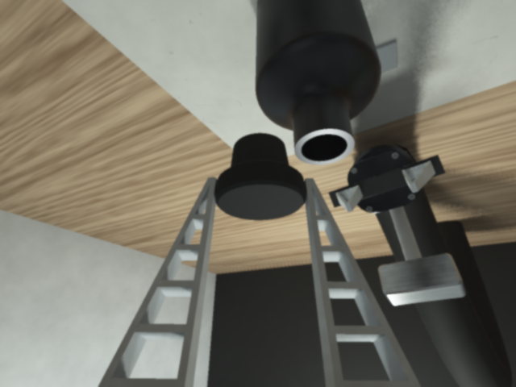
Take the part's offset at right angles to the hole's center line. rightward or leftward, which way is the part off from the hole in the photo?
leftward
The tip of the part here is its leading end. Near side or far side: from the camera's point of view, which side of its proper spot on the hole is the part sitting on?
Near side
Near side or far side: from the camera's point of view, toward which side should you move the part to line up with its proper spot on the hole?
Far side
